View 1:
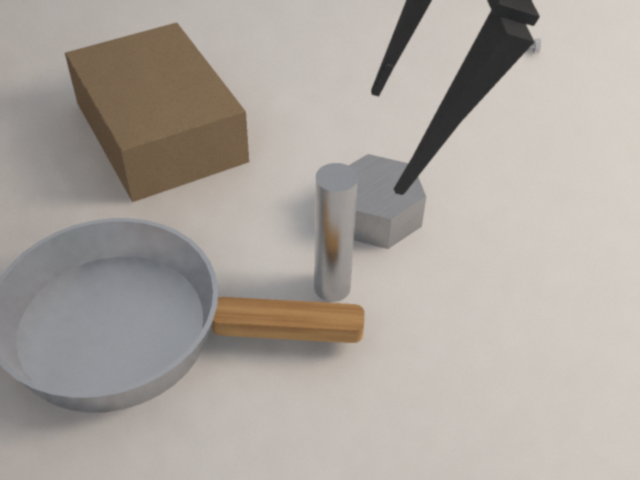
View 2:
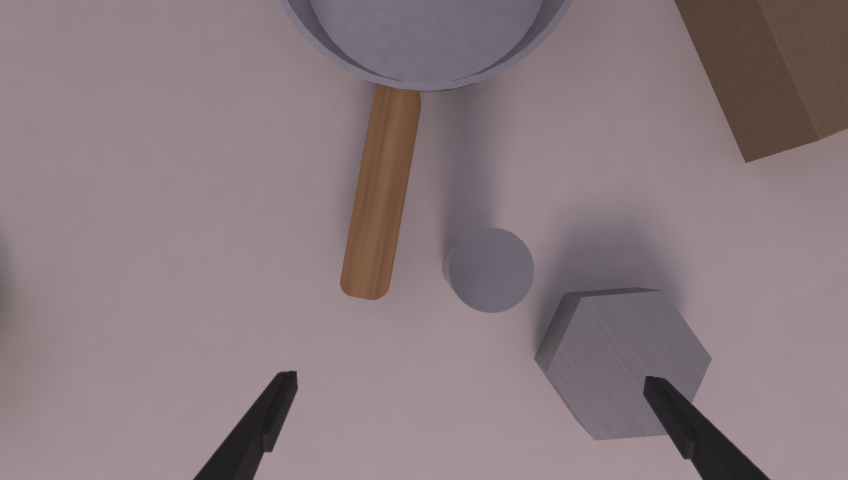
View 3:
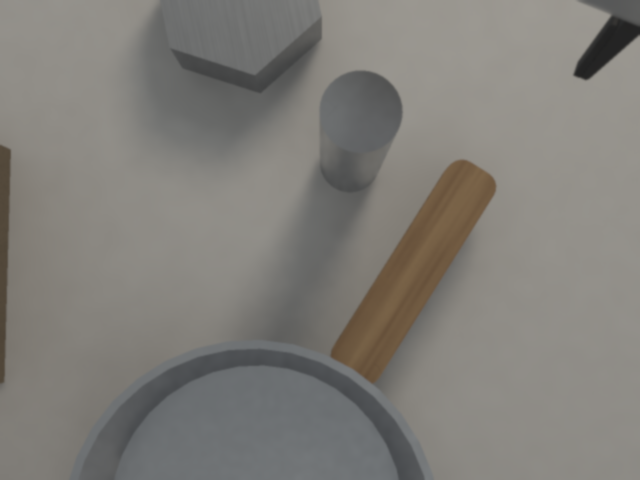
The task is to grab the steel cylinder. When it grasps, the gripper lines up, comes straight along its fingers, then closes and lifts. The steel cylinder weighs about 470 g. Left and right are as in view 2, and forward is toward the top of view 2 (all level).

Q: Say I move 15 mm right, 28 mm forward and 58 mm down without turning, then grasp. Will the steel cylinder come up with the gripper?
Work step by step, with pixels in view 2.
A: Open fingertips: (381, 265) and (622, 268)
Their height above the table: 86 mm
Way in: clear.
The fingers overlap it by 25 mm from their tips.
Width at the pads: 27 mm
Once gripped, the pads press on it about 5° from head-on.
Weight: about 470 g
Center of mass: (476, 267)
The pads can hold that.
Answer: Yes

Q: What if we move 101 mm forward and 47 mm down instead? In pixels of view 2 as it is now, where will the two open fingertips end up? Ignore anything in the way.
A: (333, 50) and (585, 52)
